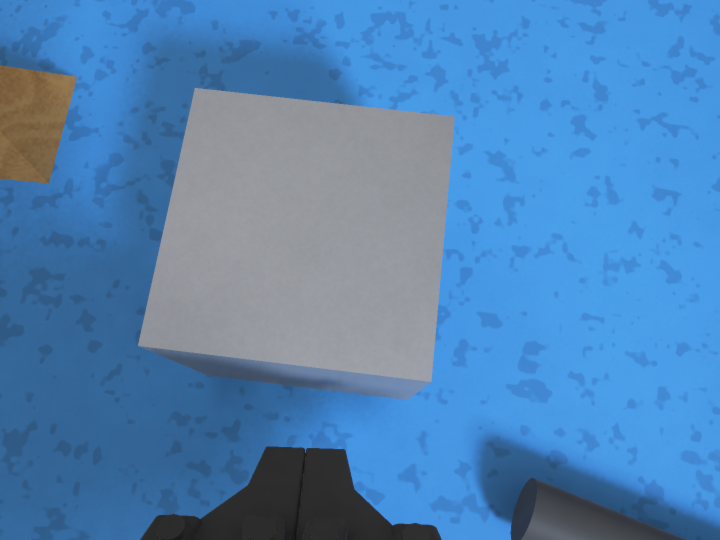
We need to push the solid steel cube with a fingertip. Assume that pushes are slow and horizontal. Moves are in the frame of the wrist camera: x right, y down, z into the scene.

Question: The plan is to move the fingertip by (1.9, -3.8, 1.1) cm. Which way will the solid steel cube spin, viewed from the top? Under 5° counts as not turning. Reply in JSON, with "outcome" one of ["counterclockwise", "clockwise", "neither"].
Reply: {"outcome": "counterclockwise"}
